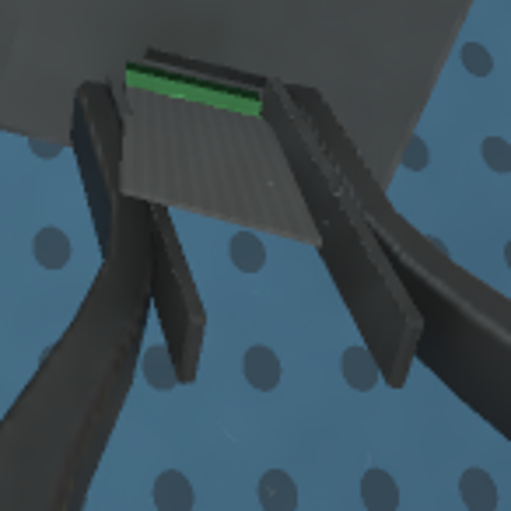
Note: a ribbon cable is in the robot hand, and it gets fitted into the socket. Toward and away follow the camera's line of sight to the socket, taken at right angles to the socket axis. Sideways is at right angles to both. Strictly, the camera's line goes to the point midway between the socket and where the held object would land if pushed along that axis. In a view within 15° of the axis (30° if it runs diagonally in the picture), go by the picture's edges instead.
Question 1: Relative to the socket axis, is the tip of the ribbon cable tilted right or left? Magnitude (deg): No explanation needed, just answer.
Right, 3°
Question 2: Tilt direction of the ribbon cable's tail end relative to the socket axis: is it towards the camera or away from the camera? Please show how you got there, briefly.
Tip at [190, 79]
30 mm back along its center line: [208, 167]
If it were straight, that would be at [270, 266]
The difference has a component of 99.6 px towards the camera
At about 9.94 px/mm, that's 99.6 / 9.94 = 10.0 mm
Its tail end leans asin(10.0 / 30) = 19° that way, so its tip points away from the camera
So: Towards
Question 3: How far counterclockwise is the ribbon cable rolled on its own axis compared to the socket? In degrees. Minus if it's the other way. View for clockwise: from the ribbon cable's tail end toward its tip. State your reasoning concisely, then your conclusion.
Across its tip, its midline runs from [126, 64] to [256, 95]
Matched to the socket, that would run from [127, 58] to [255, 101]
So it's rolled about 6° counterclockwise
So: +6
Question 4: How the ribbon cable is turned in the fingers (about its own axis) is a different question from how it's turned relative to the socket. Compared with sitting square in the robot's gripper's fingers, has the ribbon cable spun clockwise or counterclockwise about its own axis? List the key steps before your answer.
Across its tip, its midline runs from [126, 64] to [256, 95]
Square in the fingers, that would run from [125, 74] to [257, 85]
So it's rolled about 9° clockwise
So: Clockwise
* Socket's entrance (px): [211, 71]
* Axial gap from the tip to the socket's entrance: 1.9 mm
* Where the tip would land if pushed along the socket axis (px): [186, 71]
